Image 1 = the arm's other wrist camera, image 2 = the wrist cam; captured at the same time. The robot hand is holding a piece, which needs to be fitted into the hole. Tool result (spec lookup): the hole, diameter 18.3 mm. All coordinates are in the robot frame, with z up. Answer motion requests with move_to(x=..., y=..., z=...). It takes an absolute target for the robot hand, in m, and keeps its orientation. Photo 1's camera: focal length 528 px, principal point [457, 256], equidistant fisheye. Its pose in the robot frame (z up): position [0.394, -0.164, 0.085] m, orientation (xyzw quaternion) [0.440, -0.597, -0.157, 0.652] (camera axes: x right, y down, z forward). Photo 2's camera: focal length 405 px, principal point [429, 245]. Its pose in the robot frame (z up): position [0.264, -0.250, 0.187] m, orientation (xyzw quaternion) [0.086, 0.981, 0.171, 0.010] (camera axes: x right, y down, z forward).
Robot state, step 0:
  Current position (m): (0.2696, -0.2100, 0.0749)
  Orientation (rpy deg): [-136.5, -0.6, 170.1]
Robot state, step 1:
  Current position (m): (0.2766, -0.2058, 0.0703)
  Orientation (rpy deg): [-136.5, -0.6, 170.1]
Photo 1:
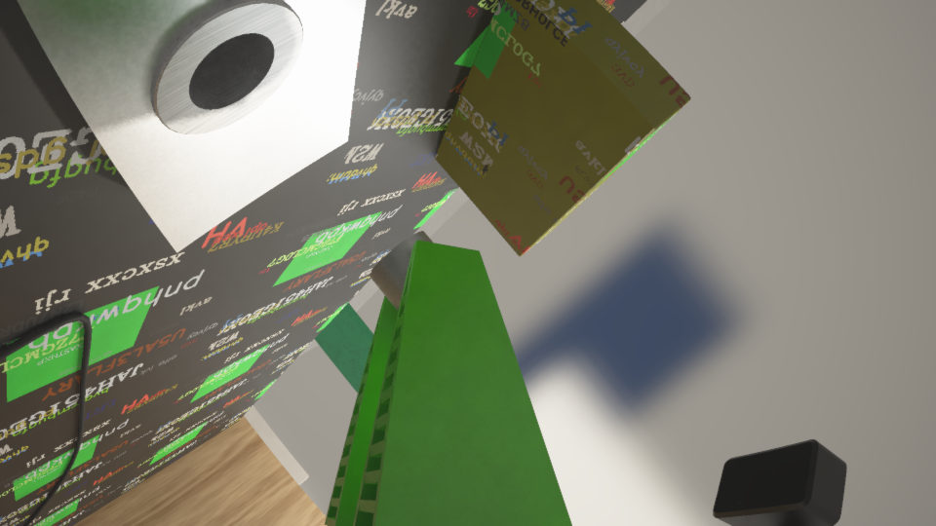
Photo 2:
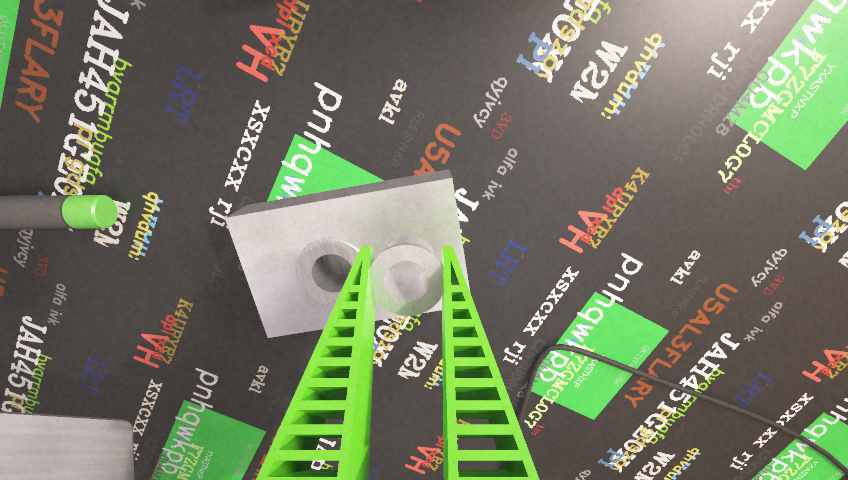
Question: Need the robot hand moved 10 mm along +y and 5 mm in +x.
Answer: move_to(x=0.2816, y=-0.1958, z=0.0703)
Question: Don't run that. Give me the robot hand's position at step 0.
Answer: (0.2696, -0.2100, 0.0749)
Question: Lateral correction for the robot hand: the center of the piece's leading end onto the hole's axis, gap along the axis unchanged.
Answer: move_to(x=0.3152, y=-0.1904, z=0.0703)
